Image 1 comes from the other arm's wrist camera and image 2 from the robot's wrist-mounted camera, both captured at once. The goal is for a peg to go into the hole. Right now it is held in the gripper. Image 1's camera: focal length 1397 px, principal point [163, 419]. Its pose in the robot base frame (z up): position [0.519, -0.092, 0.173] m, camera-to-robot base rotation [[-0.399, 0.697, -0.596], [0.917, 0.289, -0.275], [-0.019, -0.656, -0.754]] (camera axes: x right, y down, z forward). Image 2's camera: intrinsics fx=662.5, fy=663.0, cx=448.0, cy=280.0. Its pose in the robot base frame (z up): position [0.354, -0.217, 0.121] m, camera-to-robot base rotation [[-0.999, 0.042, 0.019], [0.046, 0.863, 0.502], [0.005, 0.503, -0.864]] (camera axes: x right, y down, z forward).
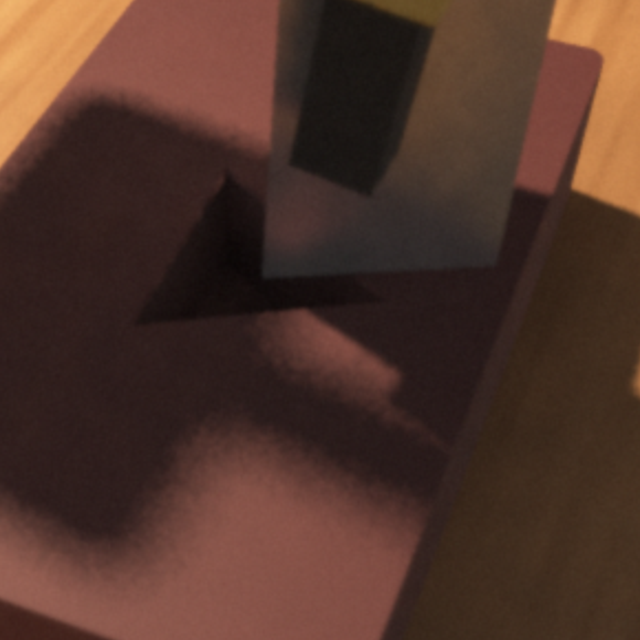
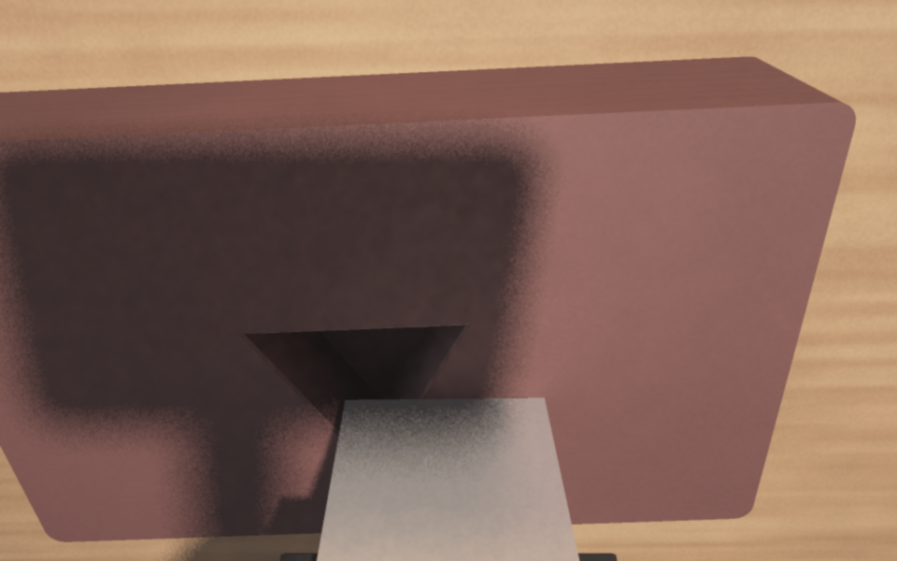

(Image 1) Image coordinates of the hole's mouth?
[248, 261]

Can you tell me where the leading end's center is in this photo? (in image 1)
[368, 227]

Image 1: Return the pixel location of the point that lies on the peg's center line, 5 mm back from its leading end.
[371, 201]

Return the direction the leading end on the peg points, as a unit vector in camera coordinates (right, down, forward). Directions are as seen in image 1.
[0.01, 0.66, 0.75]

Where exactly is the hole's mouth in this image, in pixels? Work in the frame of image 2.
[361, 381]

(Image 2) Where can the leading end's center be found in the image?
[445, 441]

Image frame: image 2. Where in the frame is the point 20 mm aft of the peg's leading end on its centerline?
[446, 532]

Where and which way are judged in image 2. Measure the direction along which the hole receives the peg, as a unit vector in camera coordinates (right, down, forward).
[0.00, -0.50, 0.86]

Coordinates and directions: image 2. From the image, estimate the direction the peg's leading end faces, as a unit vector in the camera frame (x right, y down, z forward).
[-0.02, -0.51, 0.86]

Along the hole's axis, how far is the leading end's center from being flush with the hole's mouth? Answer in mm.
0.3 mm

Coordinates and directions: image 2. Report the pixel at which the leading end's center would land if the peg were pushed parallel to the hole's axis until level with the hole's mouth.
[445, 440]

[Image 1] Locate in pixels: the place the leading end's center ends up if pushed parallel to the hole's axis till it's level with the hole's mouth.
[368, 228]

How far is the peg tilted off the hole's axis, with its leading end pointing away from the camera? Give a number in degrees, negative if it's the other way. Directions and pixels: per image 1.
-1

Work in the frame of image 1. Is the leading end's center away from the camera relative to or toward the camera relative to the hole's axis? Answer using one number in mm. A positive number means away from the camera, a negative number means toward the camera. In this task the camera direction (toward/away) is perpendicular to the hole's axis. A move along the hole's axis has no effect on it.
9.2

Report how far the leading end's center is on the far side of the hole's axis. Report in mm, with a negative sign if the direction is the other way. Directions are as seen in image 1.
9.2

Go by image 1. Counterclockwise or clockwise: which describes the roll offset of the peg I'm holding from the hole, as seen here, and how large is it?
Clockwise, 3°.

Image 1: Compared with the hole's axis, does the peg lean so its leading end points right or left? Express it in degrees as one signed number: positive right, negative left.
-1
